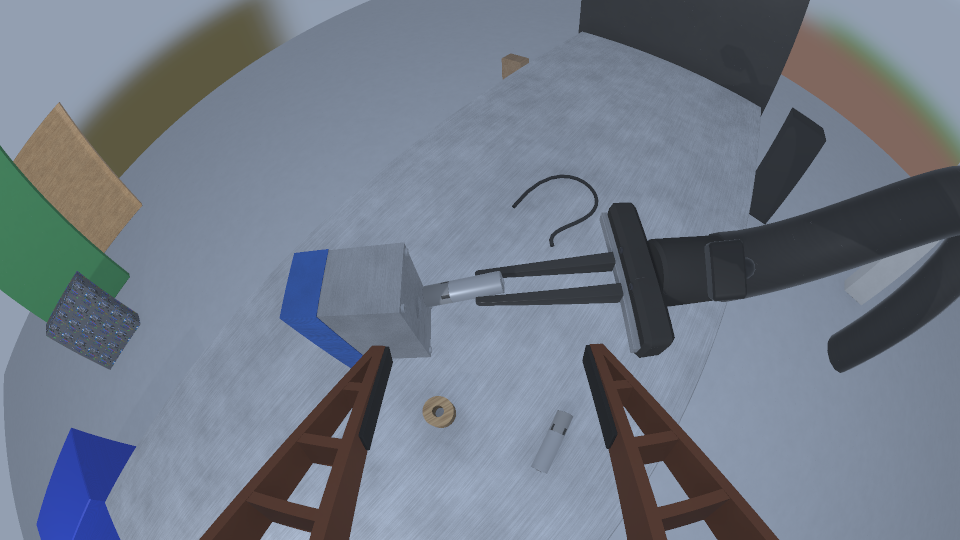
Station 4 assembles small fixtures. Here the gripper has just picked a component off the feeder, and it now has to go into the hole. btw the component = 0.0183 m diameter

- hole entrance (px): (418, 307)
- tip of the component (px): (426, 296)
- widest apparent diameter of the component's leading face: 22 px
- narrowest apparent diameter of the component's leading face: 7 px
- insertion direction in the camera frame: [-1.00, 0.08, 0.03]
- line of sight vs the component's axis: 70.4°
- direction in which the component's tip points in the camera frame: [-0.97, 0.20, 0.17]
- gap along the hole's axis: 0.0084 m
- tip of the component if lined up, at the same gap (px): (428, 306)
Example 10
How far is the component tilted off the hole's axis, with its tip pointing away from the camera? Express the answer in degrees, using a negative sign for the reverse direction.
+8.9
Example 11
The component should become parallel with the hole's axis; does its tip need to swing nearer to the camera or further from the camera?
nearer
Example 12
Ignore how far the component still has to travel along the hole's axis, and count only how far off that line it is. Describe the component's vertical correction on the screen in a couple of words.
Move it down
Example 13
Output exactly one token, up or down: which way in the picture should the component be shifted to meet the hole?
down
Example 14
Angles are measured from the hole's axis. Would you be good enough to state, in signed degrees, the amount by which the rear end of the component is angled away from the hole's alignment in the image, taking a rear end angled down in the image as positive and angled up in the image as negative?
-6.1°
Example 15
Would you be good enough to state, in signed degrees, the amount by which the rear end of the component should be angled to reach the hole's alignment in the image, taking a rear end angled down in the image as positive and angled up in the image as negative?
+6.1°
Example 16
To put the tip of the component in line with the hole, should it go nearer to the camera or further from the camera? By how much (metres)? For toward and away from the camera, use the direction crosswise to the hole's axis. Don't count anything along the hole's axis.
Hard to tell from this view: probably between 0.0090 m nearer and 0.0080 m further. A closer look or another angle would help.
